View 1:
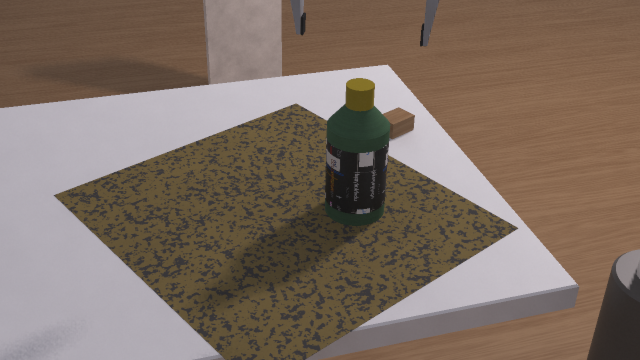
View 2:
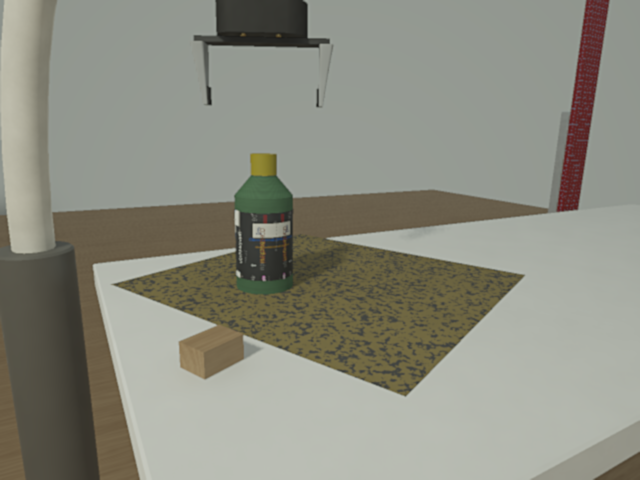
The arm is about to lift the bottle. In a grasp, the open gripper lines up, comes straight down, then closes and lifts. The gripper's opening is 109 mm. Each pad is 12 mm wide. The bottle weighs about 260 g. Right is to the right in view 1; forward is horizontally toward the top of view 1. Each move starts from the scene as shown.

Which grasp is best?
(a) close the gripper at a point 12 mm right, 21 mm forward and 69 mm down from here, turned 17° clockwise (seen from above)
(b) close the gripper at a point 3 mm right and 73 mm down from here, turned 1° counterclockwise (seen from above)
(b)

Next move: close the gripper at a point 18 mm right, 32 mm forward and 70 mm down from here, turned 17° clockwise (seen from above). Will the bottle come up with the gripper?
No.

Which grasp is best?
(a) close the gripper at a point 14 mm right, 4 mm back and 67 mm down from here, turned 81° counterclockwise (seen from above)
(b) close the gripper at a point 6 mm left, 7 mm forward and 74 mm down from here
(b)

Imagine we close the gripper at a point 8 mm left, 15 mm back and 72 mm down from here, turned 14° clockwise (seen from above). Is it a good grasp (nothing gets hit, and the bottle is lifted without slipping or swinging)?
No.

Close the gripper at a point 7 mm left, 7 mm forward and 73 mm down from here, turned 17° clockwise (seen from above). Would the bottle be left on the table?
No

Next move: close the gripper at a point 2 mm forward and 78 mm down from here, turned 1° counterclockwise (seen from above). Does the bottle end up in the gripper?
Yes

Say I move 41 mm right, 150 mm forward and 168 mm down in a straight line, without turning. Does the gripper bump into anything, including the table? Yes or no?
No

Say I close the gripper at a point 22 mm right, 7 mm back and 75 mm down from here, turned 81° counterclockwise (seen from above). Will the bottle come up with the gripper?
No.

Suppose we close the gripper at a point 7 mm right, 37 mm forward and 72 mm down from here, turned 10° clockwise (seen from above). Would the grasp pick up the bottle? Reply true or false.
false

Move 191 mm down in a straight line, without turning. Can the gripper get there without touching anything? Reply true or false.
false
